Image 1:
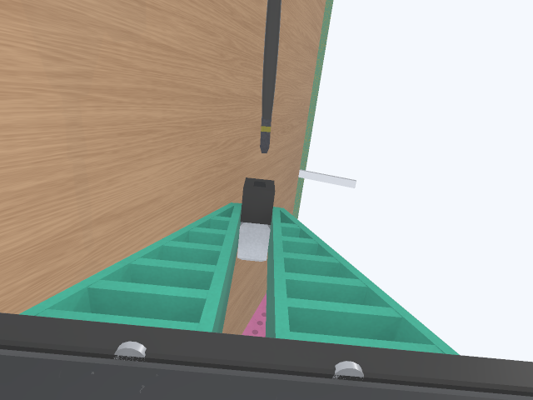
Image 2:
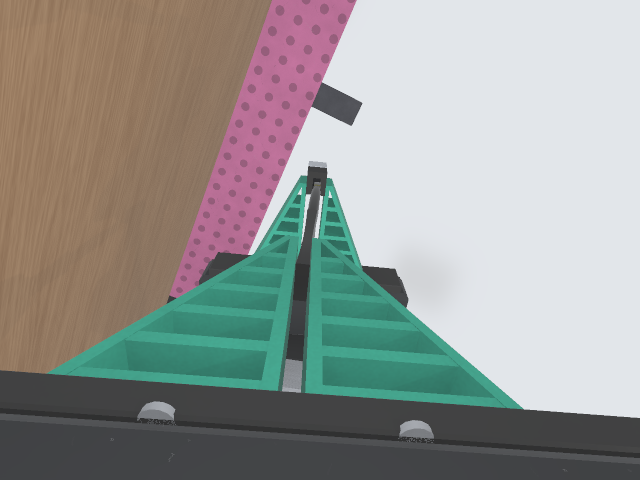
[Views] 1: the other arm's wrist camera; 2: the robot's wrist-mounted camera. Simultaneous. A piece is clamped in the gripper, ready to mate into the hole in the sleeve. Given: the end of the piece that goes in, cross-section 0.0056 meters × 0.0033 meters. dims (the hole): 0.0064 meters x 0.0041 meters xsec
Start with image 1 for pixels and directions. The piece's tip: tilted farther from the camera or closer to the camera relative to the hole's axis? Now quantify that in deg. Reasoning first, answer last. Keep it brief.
If it were straight, the piece would be seen about 79° from end-on
It's seen about 79° from end-on
Its rear end leans 79 - 79 = 0°
Answer: 0°
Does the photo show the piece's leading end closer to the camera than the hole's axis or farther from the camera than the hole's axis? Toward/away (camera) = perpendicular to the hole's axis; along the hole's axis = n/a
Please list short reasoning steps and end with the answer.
Image 1: tip at [264, 152], hole at [259, 184]
Image 2: tip at [317, 186], hole at [316, 183]
Let g be the gap along the axis, d the offset away from image 1's camera, and s the offset to the right in image 1
s ≈ 0.5 mm
In image 1 it looks 11.5 mm out along the axis: 0.96 g + 0.29 d = 11.5
In image 2 it looks 1.1 mm out along the axis: 0.27 g - 0.96 d + 0.06 s = 1.1
Solving: g = 11.4 mm, d = 2.1 mm
Answer: Farther
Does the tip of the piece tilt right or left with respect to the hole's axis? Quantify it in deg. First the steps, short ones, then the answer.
Tip at [264, 152]
30 mm back along its center line: [270, 61]
If it were straight, that would be at [273, 62]
The difference has a component of 3.5 px left
At about 3.05 px/mm, that's 3.5 / 3.05 = 1.1 mm
Its rear end leans asin(1.1 / 30) = 2° that way, so its tip points right
Answer: 2° right
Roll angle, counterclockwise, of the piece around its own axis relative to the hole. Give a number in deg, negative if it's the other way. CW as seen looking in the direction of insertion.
0
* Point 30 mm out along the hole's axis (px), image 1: [268, 98]
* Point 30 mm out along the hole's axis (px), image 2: [315, 200]
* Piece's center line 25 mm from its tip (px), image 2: [315, 200]
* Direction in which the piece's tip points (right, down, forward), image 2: [0.04, -0.40, 0.91]
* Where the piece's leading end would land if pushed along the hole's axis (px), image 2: [317, 180]
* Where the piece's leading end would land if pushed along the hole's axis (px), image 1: [261, 182]
